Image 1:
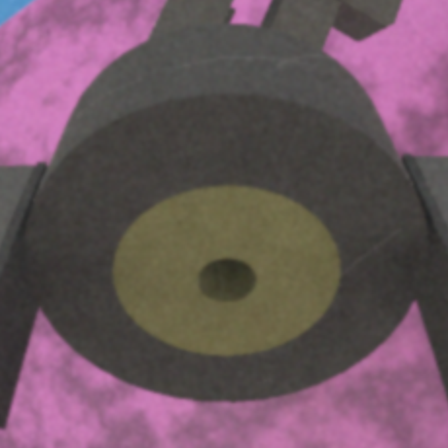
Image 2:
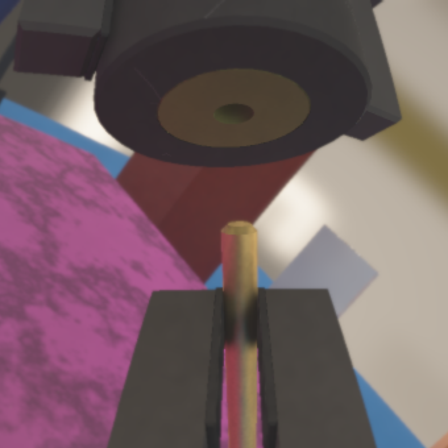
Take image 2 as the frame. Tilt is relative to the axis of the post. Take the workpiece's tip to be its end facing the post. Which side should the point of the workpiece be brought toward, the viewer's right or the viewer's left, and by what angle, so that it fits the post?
The viewer's left, 2°
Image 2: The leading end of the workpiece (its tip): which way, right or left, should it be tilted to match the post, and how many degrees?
Left, 2°
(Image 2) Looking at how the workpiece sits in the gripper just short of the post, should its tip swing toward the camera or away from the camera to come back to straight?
Its tip should swing 29° away from the camera.
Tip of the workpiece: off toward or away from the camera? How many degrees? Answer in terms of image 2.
Toward, 29°
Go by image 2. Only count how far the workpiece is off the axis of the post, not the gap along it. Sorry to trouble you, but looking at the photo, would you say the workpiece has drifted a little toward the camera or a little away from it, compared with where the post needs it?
toward
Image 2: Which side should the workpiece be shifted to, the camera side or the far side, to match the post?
The far side, 1.1 mm.
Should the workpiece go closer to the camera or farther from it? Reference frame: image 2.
Farther
